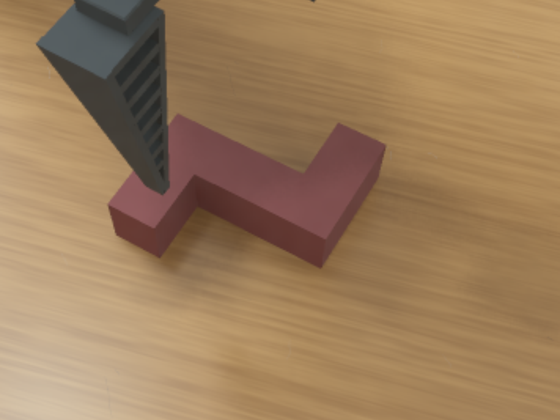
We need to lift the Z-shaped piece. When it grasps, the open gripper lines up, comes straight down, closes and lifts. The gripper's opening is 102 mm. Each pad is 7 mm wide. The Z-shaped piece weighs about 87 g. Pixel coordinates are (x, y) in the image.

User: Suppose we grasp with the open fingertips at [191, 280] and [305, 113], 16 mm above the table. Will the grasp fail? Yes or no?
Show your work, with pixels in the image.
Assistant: Way in: clear.
The fingers overlap it by 10 mm from their tips.
Width at the pads: 24 mm
Once gripped, the pads press on it head-on.
Weight: about 87 g
Center of mass: [248, 190], 3 mm horizontally from the middle of where it's gripped
The pads can hold that.
Answer: No
